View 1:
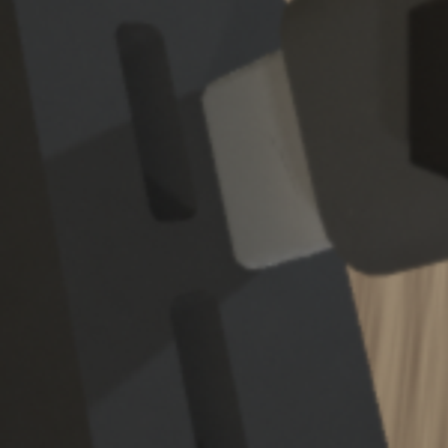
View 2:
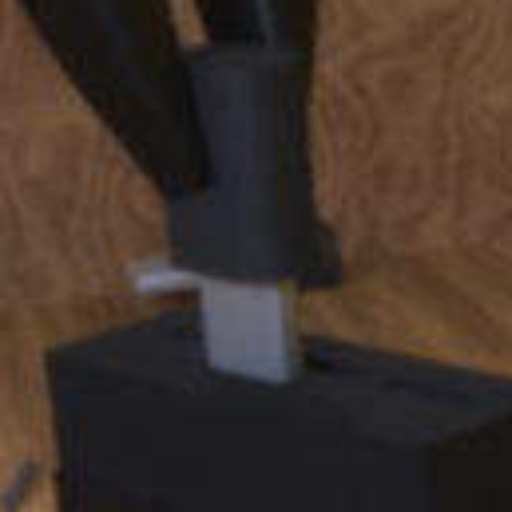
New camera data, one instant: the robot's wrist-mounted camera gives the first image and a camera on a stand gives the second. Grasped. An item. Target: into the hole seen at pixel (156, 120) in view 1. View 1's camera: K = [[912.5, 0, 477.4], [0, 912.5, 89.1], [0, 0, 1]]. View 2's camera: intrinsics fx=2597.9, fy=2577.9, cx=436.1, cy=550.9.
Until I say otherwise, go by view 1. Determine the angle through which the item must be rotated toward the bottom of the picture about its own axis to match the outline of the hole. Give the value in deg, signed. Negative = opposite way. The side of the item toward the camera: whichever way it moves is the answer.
0
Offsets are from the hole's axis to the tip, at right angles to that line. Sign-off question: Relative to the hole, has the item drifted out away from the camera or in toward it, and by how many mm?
Out away from the camera, 9.0 mm
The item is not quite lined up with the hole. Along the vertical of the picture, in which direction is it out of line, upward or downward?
Downward
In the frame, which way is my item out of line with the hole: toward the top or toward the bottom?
bottom
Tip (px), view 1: [236, 175]
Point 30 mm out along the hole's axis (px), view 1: [307, 50]
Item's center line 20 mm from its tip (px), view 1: [333, 138]
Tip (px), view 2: [256, 370]
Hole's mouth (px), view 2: [319, 364]
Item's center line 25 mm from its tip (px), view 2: [245, 266]
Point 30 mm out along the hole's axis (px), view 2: [307, 239]
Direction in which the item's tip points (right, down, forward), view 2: [0.07, 0.93, 0.36]
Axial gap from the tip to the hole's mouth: 0.1 mm
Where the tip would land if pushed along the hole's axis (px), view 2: [256, 371]
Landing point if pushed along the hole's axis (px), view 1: [236, 175]
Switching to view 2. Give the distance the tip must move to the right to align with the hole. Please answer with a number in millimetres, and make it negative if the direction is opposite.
14.6
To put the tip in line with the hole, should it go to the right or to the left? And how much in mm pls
14.6 mm right
